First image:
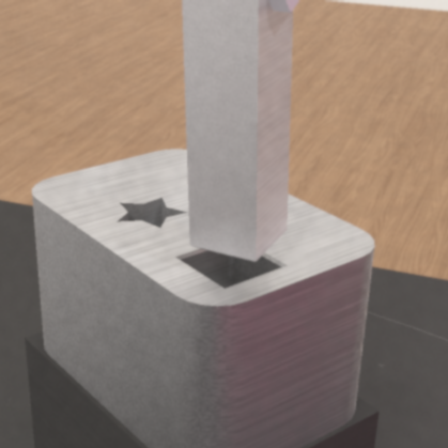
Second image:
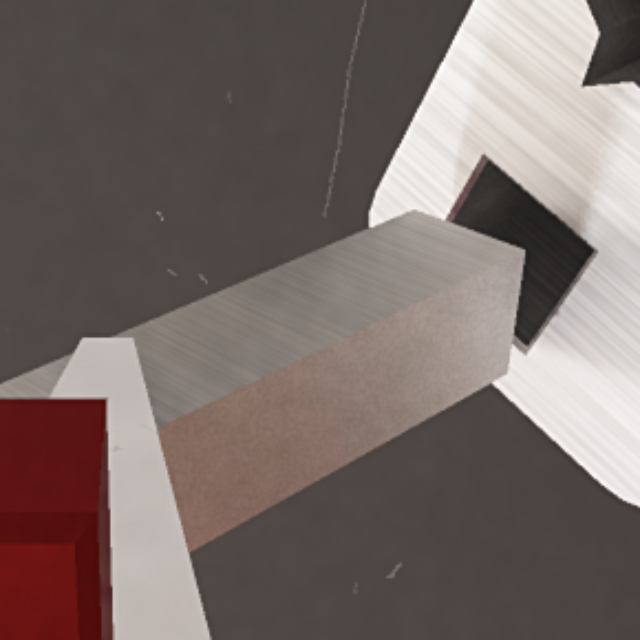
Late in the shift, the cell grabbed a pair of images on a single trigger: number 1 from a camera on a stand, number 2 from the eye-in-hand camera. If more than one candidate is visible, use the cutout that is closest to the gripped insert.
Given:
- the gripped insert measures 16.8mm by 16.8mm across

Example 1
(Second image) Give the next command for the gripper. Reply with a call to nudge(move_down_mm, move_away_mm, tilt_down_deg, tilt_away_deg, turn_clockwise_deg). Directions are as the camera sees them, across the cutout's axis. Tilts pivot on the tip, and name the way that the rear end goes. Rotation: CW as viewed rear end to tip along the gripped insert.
nudge(-1.0, -2.6, 2, -1, 24)
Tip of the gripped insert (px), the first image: (239, 239)
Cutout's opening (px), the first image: (230, 261)
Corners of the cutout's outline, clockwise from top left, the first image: (179, 257), (236, 238), (283, 265), (225, 286)
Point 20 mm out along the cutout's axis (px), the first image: (233, 183)
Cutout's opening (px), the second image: (504, 256)
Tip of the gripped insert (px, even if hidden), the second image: (463, 289)
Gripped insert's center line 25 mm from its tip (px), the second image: (330, 354)
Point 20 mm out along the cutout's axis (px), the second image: (409, 310)
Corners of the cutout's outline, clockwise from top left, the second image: (484, 161), (591, 251), (524, 349), (426, 261)
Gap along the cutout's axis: 6.8 mm
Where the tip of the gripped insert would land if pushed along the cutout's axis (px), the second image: (494, 271)
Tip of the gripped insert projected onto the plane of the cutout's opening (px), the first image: (238, 265)
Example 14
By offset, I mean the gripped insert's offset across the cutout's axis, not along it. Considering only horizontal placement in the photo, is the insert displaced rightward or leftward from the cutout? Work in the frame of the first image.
It's displaced rightward.
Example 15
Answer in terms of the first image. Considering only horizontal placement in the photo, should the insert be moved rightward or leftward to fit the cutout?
It should be moved leftward.
